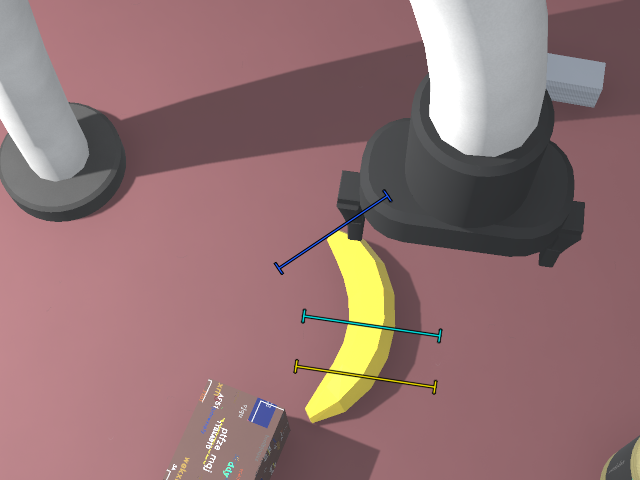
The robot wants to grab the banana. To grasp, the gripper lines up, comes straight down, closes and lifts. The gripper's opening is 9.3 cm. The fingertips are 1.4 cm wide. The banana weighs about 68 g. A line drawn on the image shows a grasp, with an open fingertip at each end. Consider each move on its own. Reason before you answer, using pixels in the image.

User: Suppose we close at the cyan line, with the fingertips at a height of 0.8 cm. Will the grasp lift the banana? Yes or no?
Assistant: Open fingertips: (303, 316) and (439, 335)
Way in: clear.
The fingers overlap it by 1.9 cm from their tips.
Width at the pads: 3.2 cm
Once gripped, the pads press on it about 5° from head-on.
Weight: about 68 g
Center of mass: (359, 322), 0.8 cm horizontally from the middle of where it's gripped
The pads can hold that.
Answer: Yes

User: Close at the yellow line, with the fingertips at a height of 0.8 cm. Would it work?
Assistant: Open fingertips: (296, 366) and (434, 387)
Way in: clear.
The fingers overlap it by 1.9 cm from their tips.
Width at the pads: 3.5 cm
Once gripped, the pads press on it about 10° from head-on.
Weight: about 68 g
Center of mass: (359, 322), 3.6 cm horizontally from the middle of where it's gripped
The pads can hold that.
Answer: Yes.
